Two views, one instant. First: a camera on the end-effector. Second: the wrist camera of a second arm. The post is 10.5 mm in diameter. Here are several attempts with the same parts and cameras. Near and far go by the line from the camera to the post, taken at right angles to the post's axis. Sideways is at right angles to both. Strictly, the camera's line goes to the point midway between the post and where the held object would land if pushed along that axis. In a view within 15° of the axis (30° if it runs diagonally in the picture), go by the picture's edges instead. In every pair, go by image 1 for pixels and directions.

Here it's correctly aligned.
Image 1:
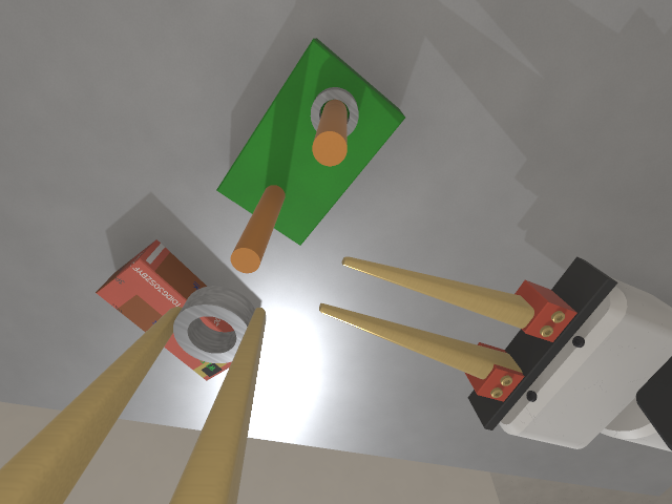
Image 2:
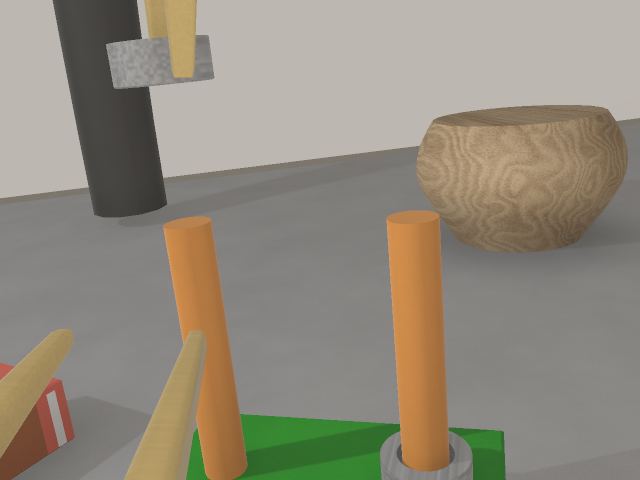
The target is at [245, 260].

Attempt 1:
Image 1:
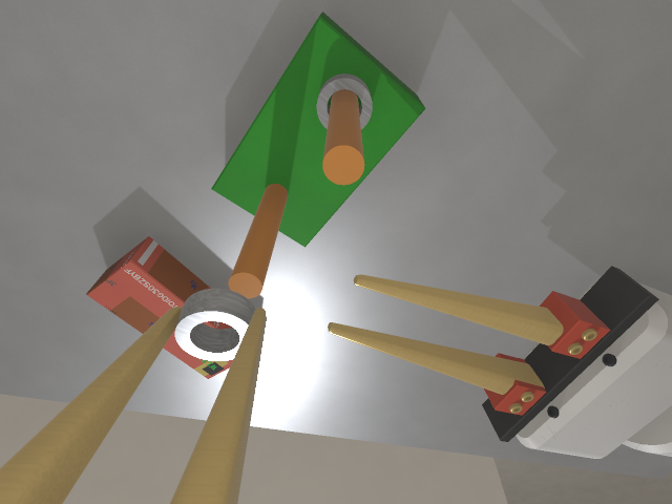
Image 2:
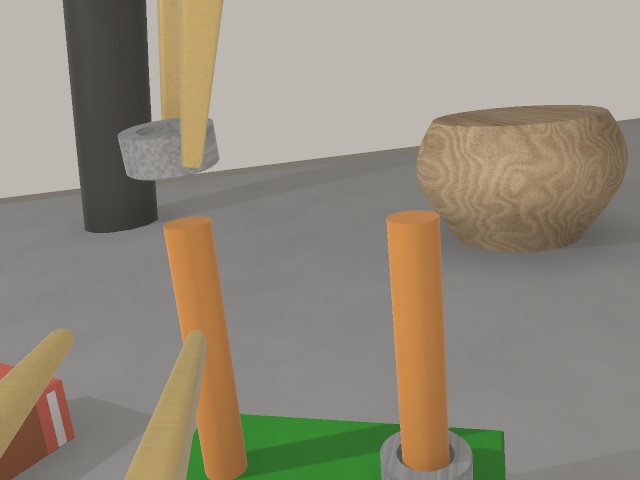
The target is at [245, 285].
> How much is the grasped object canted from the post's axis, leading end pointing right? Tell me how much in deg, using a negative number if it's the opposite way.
-6

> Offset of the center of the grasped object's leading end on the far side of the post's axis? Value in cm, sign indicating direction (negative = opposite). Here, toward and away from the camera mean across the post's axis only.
+0.21

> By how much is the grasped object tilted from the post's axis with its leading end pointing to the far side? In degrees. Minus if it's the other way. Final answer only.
-1
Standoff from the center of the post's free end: 1.21 cm

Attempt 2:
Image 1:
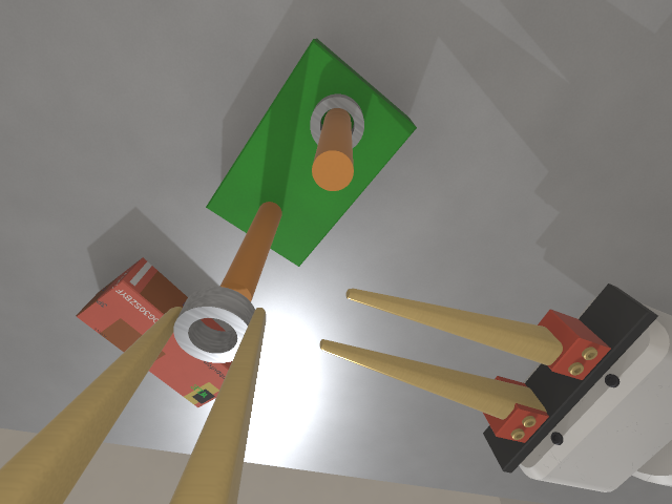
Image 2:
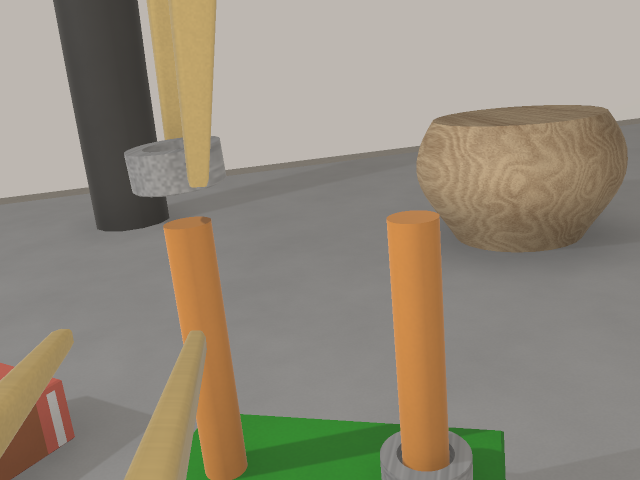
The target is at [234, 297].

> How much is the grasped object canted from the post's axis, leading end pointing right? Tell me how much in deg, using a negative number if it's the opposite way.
-3

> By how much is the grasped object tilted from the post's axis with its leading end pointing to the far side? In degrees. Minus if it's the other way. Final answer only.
-1
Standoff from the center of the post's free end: 0.84 cm

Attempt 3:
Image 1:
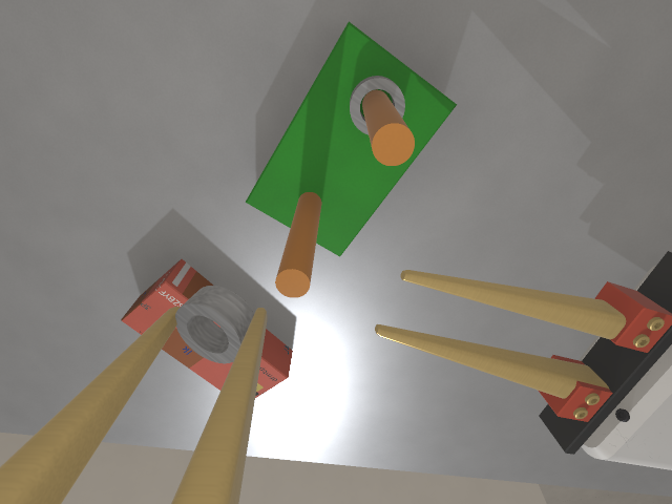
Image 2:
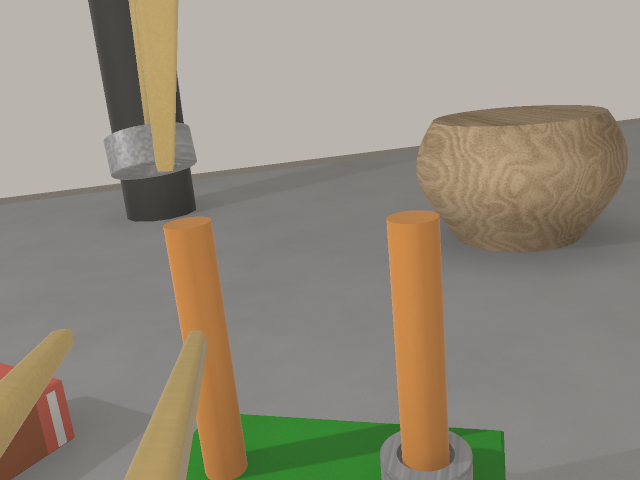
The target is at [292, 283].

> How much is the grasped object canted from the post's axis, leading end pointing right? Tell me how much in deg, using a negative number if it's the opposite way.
+17

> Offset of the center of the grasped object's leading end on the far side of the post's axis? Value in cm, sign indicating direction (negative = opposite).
+1.00

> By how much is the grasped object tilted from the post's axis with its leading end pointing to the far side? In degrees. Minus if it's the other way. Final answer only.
-8
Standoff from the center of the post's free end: 1.00 cm
